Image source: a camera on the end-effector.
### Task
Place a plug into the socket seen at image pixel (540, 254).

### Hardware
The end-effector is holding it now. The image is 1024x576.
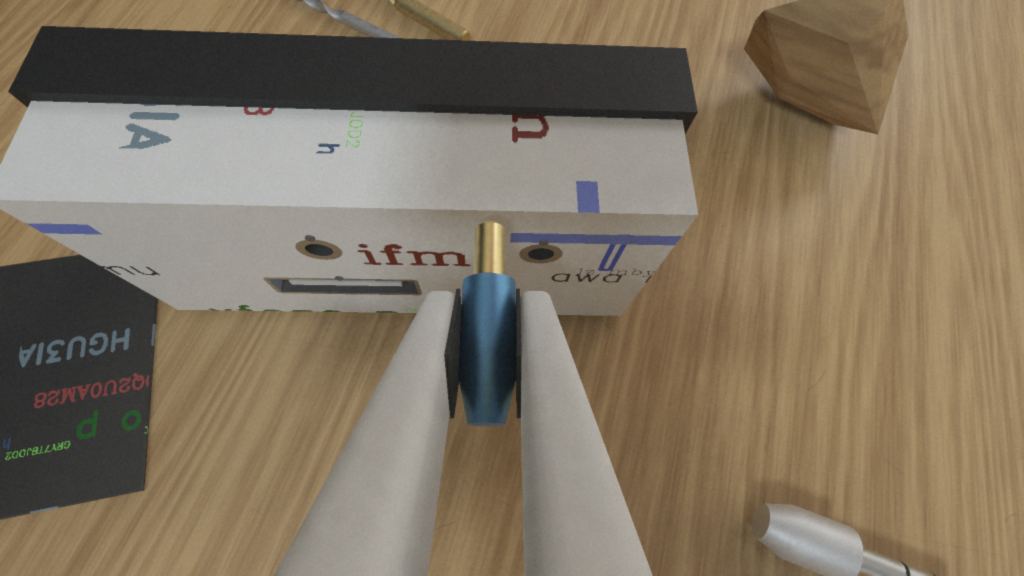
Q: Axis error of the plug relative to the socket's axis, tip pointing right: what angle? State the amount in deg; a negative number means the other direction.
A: 0
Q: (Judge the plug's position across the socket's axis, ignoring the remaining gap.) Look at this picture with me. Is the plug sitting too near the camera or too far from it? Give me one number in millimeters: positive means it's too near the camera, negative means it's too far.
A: +19.7 mm
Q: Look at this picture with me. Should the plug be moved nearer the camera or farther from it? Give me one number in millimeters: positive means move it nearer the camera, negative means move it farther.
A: -19.7 mm
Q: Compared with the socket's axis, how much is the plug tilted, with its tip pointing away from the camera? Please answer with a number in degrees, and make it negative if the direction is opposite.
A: -1
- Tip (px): [490, 226]
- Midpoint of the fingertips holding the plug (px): [489, 318]
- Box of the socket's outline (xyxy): [527, 248, 554, 259]
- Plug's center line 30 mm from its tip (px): [487, 396]
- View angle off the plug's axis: 61°
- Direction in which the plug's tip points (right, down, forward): [0.00, -0.93, 0.36]
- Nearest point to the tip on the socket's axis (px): [541, 271]
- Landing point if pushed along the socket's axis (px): [490, 206]
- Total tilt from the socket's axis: 1°
